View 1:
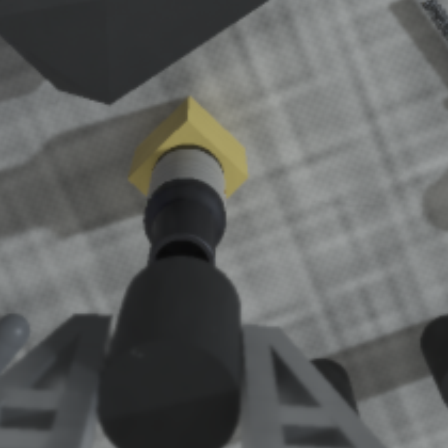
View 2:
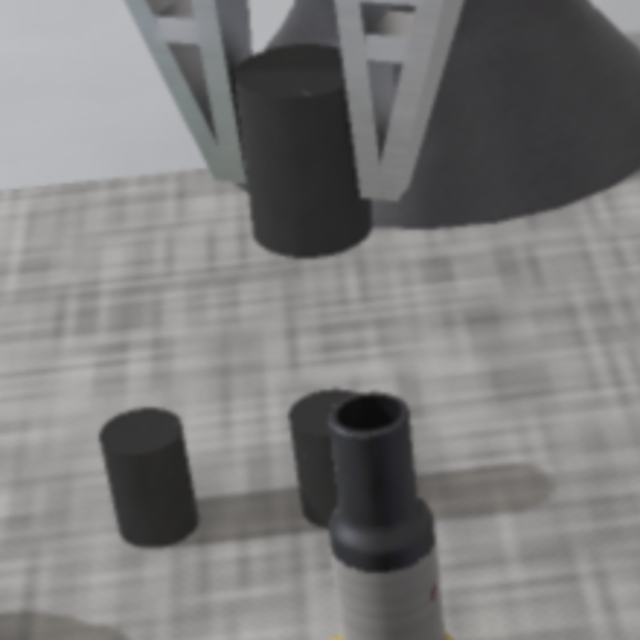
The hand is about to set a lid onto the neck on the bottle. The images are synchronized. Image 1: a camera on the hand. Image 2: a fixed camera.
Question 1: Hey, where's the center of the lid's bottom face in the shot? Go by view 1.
(181, 310)
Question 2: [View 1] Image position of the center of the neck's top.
(181, 265)
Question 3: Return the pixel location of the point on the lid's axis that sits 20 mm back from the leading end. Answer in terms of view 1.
(169, 395)
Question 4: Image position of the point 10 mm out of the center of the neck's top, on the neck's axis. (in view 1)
(179, 292)
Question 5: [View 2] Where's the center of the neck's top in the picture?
(368, 413)
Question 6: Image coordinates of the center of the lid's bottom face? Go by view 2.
(313, 229)
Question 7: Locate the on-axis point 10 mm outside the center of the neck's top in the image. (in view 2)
(362, 353)
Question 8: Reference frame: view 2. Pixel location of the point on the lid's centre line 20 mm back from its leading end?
(300, 86)
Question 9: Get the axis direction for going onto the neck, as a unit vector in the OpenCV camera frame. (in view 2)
[0.06, 0.81, 0.58]
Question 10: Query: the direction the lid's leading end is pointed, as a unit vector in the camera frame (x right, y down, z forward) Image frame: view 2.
[0.03, 0.80, 0.60]
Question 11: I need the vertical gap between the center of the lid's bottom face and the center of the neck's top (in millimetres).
34.2 mm
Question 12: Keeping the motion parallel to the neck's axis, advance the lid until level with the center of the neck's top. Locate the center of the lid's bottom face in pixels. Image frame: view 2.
(340, 448)
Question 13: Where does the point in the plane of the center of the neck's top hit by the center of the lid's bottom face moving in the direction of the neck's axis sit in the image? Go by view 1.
(188, 215)
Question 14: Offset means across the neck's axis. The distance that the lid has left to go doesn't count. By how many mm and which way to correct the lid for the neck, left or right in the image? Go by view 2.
4.6 mm right
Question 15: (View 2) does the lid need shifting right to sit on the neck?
yes
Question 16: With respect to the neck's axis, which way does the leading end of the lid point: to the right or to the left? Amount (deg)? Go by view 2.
Left, 2 degrees
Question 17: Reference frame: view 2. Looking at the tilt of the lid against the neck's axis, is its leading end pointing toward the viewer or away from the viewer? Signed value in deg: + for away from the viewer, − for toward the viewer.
1
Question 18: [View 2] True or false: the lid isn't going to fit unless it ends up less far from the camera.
False
